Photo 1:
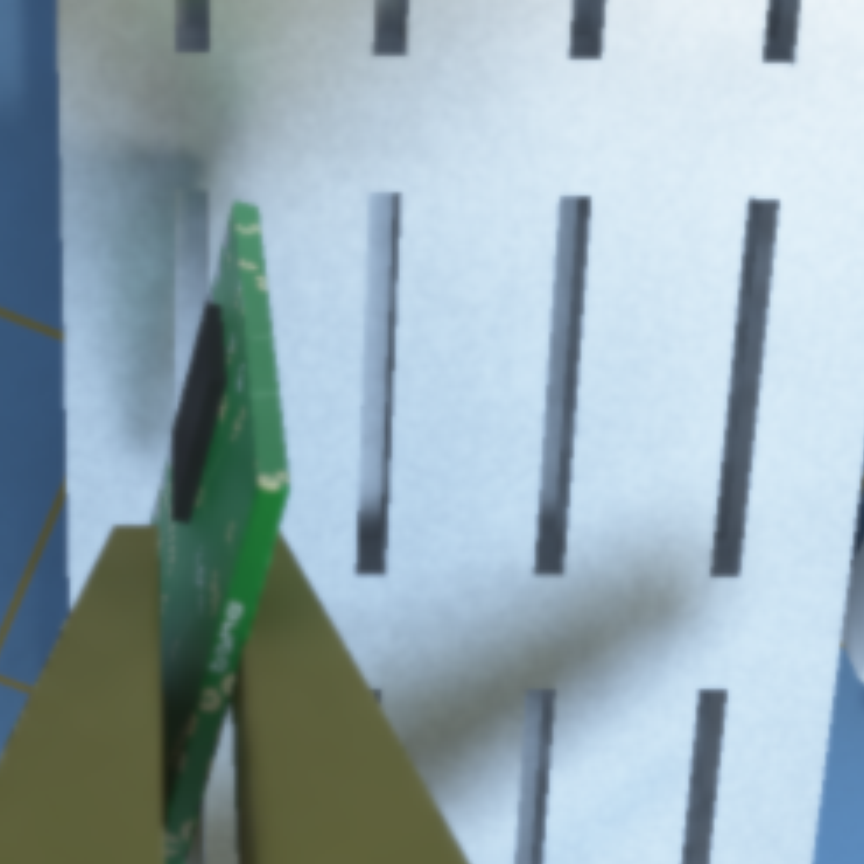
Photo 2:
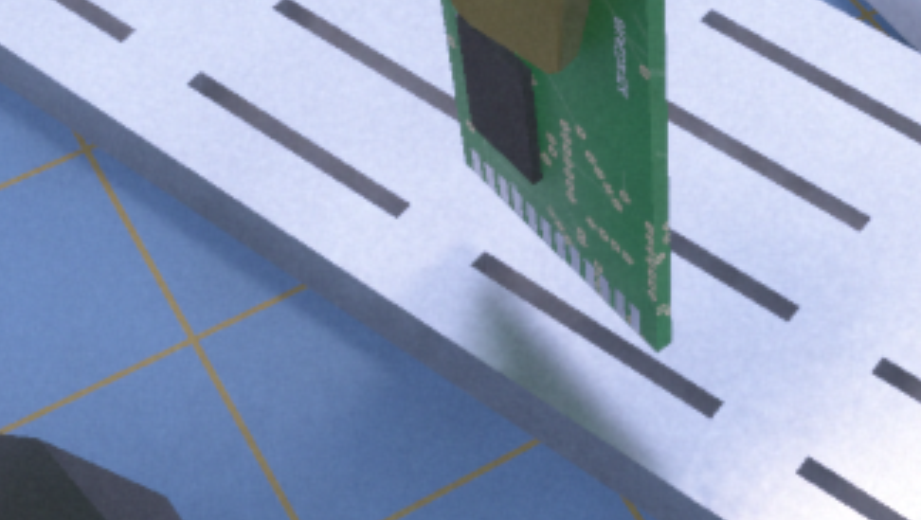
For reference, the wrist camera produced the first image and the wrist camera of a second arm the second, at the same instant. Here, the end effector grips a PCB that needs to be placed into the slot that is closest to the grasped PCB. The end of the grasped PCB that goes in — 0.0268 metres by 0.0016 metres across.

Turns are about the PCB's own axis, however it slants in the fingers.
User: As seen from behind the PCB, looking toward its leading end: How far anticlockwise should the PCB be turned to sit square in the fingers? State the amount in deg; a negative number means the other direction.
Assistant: +14
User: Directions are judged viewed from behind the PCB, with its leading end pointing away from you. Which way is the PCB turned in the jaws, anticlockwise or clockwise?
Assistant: Clockwise
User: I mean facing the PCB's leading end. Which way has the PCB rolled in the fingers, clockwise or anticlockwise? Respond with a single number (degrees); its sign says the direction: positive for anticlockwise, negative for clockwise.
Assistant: +14
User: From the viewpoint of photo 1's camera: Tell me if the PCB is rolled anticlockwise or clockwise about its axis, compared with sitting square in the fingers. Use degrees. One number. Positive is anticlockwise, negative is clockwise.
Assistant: -14
